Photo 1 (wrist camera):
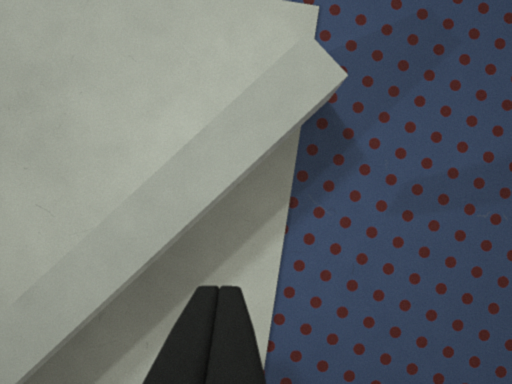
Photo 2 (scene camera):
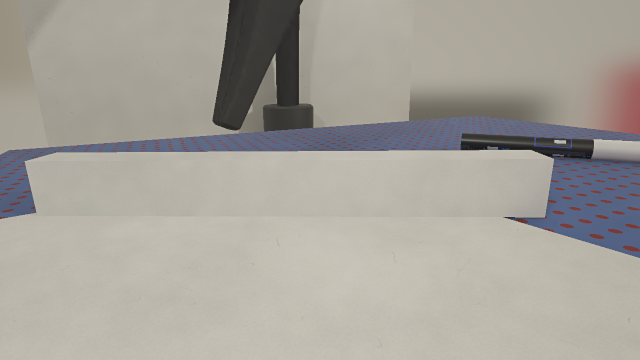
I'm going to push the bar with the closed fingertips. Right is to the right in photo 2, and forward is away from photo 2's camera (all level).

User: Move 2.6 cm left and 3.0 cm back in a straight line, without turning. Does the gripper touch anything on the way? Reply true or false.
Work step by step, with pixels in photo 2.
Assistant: Path of the gripper's tip: [225, 127] to [164, 135]
Height above the table: 3.9 cm to 3.9 cm
Nothing is in the way.
Answer: false
